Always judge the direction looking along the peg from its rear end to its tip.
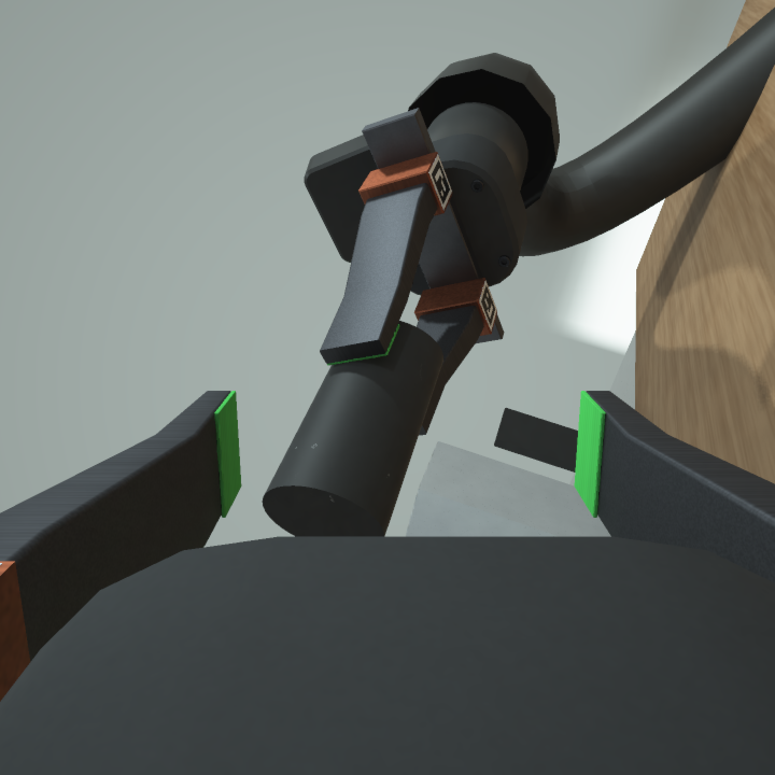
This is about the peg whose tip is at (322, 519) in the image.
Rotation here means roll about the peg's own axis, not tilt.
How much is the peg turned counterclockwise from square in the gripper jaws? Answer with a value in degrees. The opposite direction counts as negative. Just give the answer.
+31

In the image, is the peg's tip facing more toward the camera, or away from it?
Toward
